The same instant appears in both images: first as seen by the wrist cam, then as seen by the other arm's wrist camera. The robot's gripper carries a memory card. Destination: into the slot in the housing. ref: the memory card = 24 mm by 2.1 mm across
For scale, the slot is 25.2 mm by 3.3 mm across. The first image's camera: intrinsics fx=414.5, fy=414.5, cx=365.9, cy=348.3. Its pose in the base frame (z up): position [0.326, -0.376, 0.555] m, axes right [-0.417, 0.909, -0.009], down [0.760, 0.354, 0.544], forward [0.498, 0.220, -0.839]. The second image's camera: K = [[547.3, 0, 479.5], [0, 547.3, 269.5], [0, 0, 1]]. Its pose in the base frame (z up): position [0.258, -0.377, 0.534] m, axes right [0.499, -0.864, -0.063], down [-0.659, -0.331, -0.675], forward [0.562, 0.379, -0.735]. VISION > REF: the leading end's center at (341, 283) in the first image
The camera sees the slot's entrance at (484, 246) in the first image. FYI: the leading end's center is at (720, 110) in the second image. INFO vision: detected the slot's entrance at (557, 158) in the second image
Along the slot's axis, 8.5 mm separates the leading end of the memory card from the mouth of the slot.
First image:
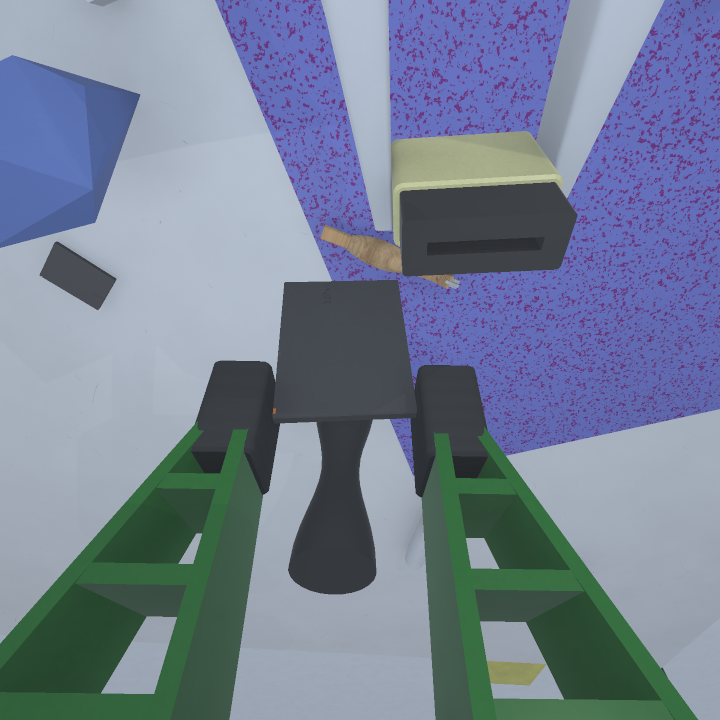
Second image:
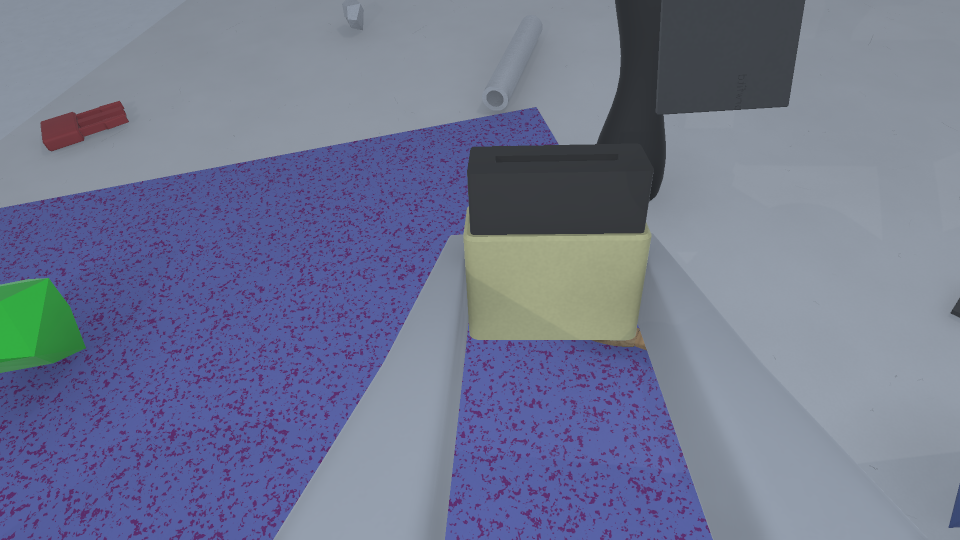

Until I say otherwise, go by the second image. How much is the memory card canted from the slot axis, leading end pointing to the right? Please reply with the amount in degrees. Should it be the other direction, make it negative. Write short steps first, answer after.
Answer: Leading end at (720, 110)
10 mm back along its center line: (725, 55)
If it were straight, that would be at (731, 56)
The difference has a component of 5.0 px to the left
At about 5.77 px/mm, that's 5.0 / 5.77 = 0.9 mm
Its back end leans asin(0.9 / 10) = 5° that way, so its leading end points to the right
So: 5

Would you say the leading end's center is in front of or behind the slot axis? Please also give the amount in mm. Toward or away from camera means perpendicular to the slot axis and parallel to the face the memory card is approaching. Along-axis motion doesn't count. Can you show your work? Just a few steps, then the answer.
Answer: The second image: leading end at (720, 110), slot at (557, 158)
The first image: leading end at (341, 283), slot at (484, 246)
Let g be the gap along the axis, d the offset away from the second image's camera, and s the offset to the right in the second image
s ≈ 30.1 mm
In the second image it looks 9.7 mm out along the axis: 0.92 g + 0.38 d - 0.05 s = 9.7
In the first image it looks -29.8 mm across the axis (right is positive): -0.59 d - 0.81 s = -29.8
Solving: g = 8.4 mm, d = 9.2 mm
So: behind, 9.2 mm

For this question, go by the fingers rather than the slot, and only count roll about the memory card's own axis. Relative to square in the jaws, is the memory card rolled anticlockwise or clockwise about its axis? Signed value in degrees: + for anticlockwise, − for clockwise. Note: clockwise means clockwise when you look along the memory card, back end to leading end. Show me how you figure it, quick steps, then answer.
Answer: Across its leading end, its midline runs from (656, 114) to (786, 105)
Square in the fingers, that would run from (656, 114) to (786, 105)
So it's rolled about 0°
So: 0

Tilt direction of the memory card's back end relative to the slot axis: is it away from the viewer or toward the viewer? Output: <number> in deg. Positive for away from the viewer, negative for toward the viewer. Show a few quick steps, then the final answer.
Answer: Leading end at (720, 110)
10 mm back along its center line: (725, 55)
If it were straight, that would be at (731, 56)
The difference has a component of 1.4 px away from the viewer
At about 1.36 px/mm, that's 1.4 / 1.36 = 1.0 mm
Its back end leans asin(1.0 / 10) = 6° that way, so its leading end points toward the viewer
So: 6

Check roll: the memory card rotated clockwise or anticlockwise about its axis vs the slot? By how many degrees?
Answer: clockwise, 5°

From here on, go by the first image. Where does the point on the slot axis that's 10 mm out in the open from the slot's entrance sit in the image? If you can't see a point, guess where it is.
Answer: (493, 273)

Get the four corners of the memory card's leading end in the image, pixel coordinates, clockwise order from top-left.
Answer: (284, 281), (397, 279), (397, 286), (285, 288)

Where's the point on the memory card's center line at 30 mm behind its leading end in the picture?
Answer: (345, 407)

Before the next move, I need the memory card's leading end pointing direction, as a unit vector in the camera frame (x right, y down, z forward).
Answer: [-0.06, -0.80, 0.60]

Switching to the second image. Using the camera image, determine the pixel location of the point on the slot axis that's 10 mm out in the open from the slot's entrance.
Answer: (559, 109)

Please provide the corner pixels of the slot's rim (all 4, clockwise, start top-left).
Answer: (495, 156), (618, 153), (621, 160), (495, 162)

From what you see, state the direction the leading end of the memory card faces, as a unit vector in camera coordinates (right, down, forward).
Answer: [0.09, 0.89, 0.45]

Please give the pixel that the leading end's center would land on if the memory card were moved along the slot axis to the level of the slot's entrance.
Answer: (711, 151)

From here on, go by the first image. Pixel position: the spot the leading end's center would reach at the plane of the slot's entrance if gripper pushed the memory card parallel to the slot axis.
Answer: (343, 260)
